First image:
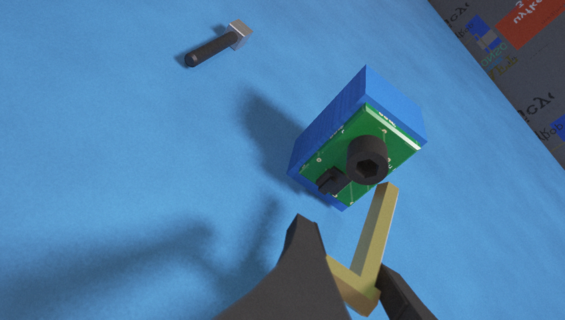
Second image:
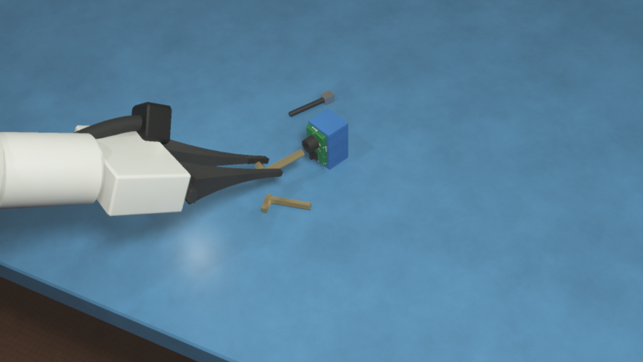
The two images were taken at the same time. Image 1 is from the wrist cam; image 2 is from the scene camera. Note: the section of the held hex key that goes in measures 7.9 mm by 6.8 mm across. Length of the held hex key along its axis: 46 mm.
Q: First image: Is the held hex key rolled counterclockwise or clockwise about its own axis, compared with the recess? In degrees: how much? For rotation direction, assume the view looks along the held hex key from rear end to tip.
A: counterclockwise, 8°
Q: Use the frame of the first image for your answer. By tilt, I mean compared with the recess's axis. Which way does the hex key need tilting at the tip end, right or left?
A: Left
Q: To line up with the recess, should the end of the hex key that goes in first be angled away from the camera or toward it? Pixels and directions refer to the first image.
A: toward
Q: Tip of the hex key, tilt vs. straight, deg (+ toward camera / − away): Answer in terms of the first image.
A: -3°
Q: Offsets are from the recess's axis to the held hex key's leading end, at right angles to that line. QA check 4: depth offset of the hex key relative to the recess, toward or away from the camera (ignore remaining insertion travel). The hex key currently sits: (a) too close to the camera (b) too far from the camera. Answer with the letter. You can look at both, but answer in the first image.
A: b
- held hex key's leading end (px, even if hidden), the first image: [387, 190]
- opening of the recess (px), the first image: [366, 168]
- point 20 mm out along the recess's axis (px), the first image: [366, 208]
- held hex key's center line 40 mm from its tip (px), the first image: [359, 286]
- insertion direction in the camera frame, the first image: [0.17, -0.57, 0.80]
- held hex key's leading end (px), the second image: [303, 152]
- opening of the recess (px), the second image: [306, 146]
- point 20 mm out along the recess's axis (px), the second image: [290, 156]
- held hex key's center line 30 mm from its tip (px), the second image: [276, 166]
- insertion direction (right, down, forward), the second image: [0.75, -0.50, 0.44]
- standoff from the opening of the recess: 9.2 mm
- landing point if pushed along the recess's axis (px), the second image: [310, 147]
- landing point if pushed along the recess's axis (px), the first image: [386, 173]
